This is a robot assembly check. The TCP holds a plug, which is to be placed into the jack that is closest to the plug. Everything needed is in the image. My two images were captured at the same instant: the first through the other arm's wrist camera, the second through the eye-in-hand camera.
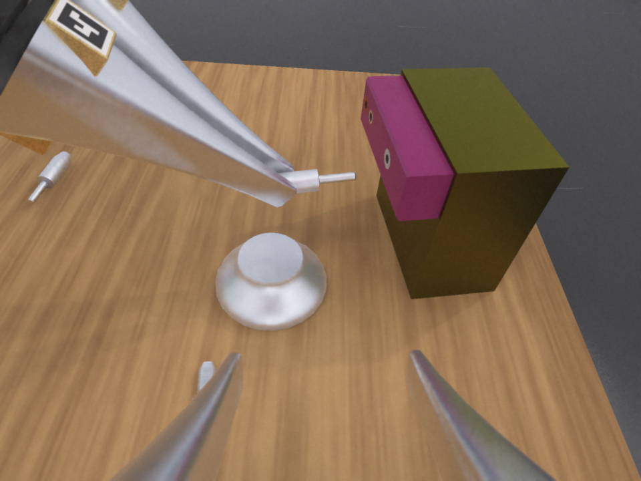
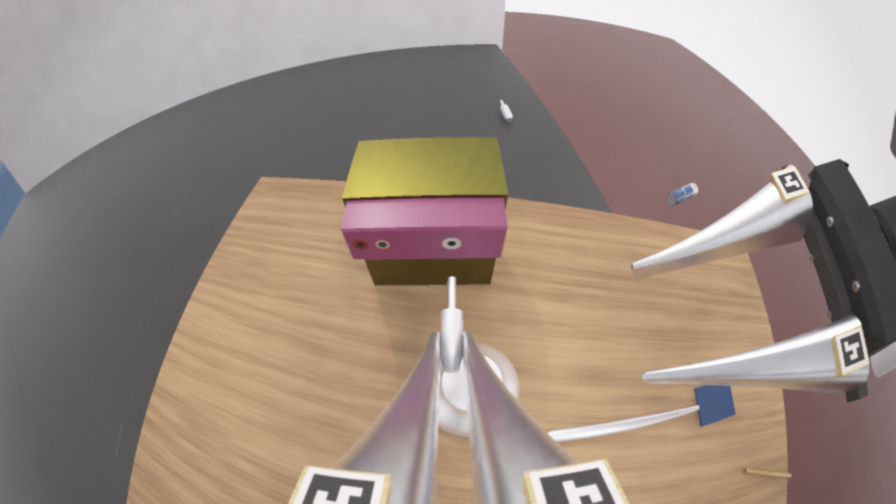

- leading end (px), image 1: (355, 175)
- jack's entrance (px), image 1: (387, 158)
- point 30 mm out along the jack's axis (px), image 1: (323, 162)
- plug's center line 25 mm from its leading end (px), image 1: (303, 181)
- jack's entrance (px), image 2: (451, 243)
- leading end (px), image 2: (451, 277)
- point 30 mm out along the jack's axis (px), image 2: (452, 298)
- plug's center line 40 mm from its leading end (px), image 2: (451, 358)
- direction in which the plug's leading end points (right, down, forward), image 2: [0.01, -0.86, 0.50]
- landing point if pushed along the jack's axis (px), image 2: (451, 254)
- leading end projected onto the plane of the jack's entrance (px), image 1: (383, 174)

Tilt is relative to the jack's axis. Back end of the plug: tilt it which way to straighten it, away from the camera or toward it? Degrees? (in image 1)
Toward the camera, 4°

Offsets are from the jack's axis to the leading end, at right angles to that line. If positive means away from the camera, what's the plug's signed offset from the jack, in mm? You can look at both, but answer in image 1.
+6.0 mm

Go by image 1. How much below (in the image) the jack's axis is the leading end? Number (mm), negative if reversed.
7.1

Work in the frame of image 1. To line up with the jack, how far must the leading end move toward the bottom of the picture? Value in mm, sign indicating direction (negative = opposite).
-7.1

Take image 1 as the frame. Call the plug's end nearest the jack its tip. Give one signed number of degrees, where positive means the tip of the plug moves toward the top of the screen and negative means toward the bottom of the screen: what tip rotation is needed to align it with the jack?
-3

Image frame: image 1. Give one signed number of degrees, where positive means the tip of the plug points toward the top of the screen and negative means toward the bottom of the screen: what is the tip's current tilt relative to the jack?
3
